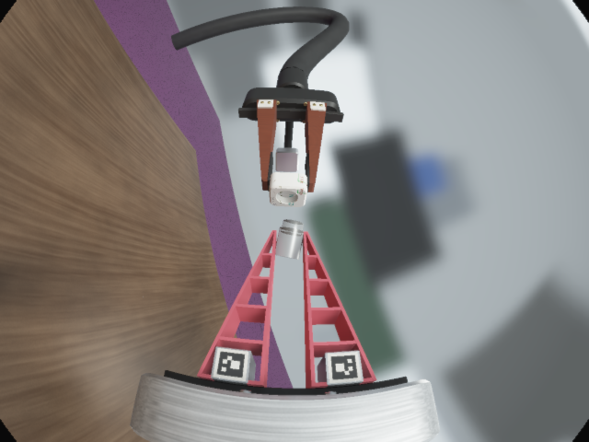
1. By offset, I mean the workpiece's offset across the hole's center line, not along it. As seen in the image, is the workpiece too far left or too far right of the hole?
Too far right
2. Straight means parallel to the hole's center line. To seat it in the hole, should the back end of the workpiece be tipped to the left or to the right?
right
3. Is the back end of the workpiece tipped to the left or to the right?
left
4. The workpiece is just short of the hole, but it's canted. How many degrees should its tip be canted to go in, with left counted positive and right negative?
+9.0°
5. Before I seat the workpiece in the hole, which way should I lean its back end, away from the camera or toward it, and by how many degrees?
Toward the camera, by 19.2 degrees.
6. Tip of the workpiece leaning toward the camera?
Yes
